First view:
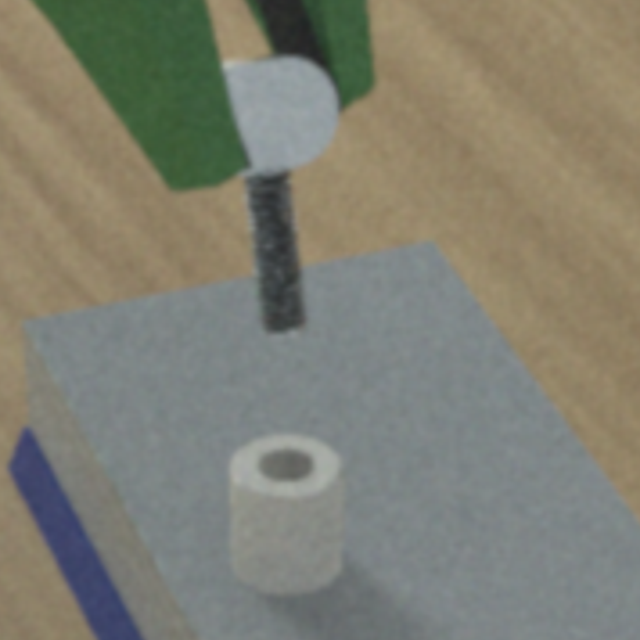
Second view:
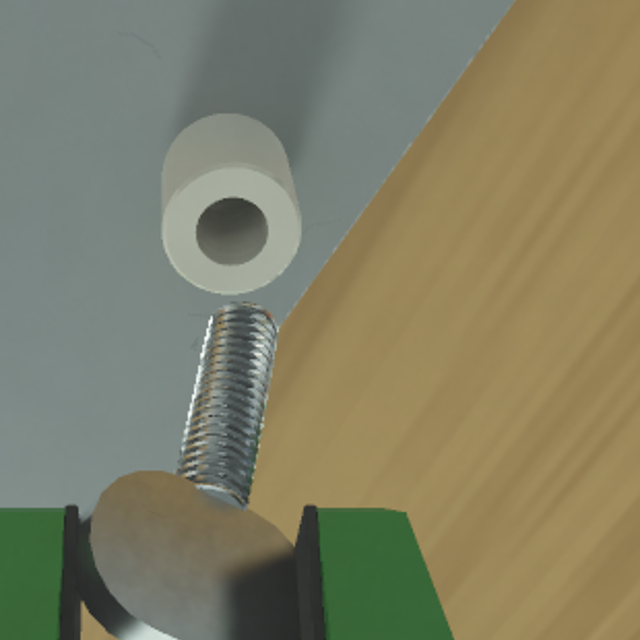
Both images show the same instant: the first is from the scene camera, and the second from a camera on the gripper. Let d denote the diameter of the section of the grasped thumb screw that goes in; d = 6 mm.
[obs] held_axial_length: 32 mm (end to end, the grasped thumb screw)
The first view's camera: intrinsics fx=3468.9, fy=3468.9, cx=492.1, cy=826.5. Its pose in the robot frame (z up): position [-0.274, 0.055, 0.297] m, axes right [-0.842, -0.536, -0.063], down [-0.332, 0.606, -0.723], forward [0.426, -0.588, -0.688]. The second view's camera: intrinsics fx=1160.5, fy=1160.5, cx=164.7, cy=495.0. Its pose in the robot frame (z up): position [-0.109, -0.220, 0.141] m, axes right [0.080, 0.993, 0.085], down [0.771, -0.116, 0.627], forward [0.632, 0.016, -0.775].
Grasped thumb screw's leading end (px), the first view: [284, 330]
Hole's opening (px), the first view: [286, 465]
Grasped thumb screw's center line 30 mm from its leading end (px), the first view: [254, 78]
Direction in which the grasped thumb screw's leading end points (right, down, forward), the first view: [0.09, 0.92, 0.39]
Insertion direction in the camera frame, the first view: [-0.03, 0.75, 0.66]
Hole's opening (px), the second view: [231, 232]
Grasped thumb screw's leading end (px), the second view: [244, 325]
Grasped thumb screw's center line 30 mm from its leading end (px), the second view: [184, 628]
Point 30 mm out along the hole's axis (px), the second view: [250, 389]
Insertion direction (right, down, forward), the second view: [0.00, -0.59, 0.81]
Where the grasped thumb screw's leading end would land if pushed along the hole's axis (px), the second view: [233, 231]
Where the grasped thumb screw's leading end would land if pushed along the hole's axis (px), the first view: [286, 466]
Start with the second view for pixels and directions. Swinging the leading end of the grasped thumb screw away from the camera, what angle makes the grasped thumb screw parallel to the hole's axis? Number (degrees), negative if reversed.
+15
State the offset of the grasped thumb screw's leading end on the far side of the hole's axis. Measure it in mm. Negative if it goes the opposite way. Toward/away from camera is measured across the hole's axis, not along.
0
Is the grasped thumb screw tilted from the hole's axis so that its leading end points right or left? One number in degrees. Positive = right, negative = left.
+12
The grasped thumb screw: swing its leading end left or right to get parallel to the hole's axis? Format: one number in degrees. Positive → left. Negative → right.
+12
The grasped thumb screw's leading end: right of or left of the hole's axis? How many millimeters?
0 mm
